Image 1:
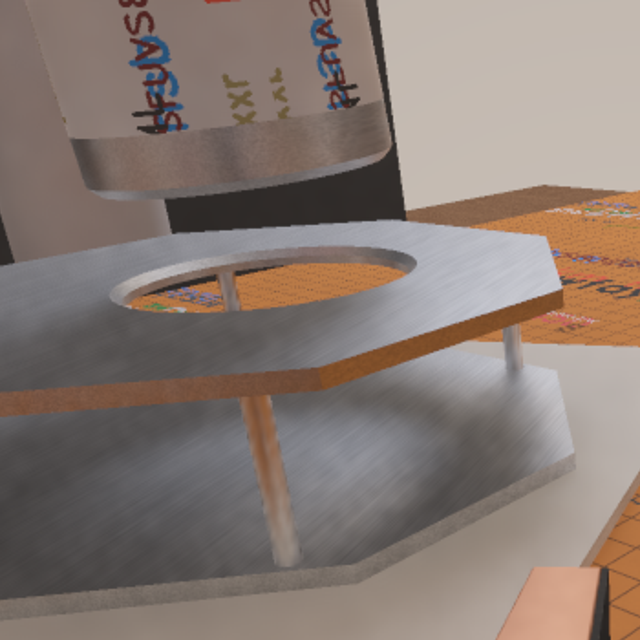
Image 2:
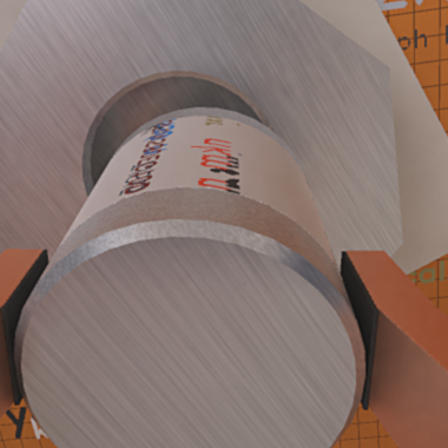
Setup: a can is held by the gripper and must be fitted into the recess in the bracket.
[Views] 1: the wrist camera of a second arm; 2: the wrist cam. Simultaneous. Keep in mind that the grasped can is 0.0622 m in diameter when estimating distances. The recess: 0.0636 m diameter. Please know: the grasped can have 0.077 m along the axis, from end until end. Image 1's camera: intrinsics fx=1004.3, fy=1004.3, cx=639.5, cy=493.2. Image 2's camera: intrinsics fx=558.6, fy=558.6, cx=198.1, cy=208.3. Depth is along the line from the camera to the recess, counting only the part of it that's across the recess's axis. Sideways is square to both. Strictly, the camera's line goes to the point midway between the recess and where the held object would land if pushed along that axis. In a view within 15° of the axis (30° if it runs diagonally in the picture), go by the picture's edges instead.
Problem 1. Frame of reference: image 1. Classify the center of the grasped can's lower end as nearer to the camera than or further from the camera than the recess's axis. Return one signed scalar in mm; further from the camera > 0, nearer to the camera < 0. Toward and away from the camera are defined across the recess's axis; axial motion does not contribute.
-9.3

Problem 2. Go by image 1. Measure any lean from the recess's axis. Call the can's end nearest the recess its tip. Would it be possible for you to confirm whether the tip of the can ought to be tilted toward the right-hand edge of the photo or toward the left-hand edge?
It ought to be tilted toward the left-hand edge.

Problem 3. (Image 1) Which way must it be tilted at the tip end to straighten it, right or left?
left
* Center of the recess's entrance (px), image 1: [269, 275]
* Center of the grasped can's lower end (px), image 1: [247, 172]
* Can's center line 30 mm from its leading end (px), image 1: [207, 17]
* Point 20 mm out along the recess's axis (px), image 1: [251, 185]
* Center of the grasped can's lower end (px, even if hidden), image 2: [204, 207]
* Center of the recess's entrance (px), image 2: [181, 172]
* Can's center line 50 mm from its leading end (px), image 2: [195, 299]
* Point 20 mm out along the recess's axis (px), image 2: [177, 191]
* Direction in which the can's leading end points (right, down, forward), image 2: [0.05, -0.40, 0.91]
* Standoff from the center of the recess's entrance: 23.8 mm
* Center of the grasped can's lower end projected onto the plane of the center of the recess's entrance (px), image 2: [206, 183]
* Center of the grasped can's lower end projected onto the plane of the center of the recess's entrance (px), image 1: [268, 283]
